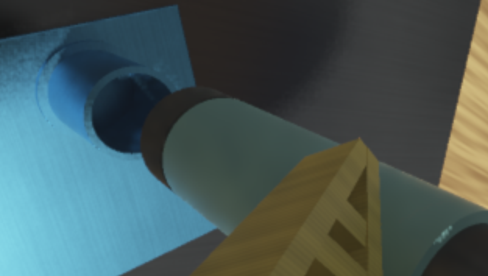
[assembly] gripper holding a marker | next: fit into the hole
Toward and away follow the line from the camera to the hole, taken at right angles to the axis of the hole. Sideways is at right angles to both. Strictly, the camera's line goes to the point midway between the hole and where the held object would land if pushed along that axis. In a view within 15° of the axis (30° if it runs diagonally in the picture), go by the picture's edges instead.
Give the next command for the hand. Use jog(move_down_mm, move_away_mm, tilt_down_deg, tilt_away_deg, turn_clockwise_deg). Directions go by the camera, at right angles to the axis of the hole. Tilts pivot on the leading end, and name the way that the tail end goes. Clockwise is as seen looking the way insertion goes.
jog(1.2, 6.2, -2, 1, 0)
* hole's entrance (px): (135, 114)
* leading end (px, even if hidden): (192, 136)
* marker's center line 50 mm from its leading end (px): (404, 264)
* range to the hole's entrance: 13.0 cm
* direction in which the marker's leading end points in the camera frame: [-0.68, -0.27, 0.68]
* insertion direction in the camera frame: [-0.70, -0.25, 0.67]
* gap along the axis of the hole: 35.1 mm
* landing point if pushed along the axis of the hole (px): (113, 95)
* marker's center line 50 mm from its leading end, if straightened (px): (416, 255)
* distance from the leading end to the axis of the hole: 6.3 mm
